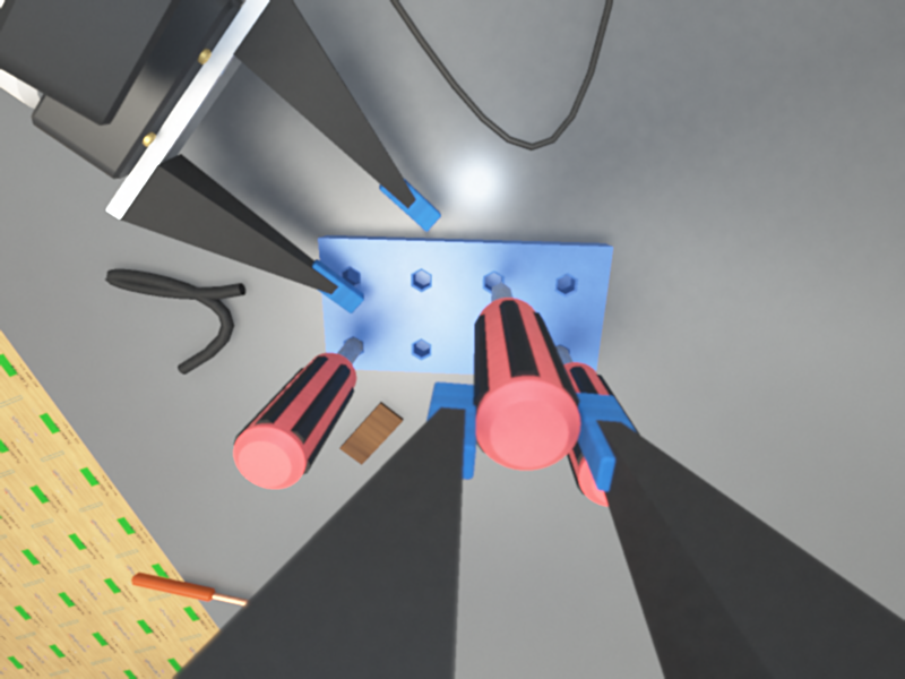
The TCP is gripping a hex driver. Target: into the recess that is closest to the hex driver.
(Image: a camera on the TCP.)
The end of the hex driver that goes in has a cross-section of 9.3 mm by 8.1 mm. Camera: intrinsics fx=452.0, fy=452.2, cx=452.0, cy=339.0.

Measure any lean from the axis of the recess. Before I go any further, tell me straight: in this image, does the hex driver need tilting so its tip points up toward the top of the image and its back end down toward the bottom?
No

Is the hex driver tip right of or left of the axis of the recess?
right

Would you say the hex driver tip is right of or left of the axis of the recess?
right

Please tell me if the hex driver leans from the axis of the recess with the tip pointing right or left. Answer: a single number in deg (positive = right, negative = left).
0

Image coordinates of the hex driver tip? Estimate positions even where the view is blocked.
[500, 292]

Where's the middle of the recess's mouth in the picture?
[493, 282]

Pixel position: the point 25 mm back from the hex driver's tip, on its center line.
[504, 308]

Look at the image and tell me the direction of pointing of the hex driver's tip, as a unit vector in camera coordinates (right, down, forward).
[0.05, -0.35, 0.93]

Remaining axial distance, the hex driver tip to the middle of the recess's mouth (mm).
Hard to tell when looking along the axis: about 3 to 25 mm. A side view would settle it.

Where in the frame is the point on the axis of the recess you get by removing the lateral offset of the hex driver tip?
[494, 291]

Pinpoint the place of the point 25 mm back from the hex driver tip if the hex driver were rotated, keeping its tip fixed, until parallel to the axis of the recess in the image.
[503, 306]
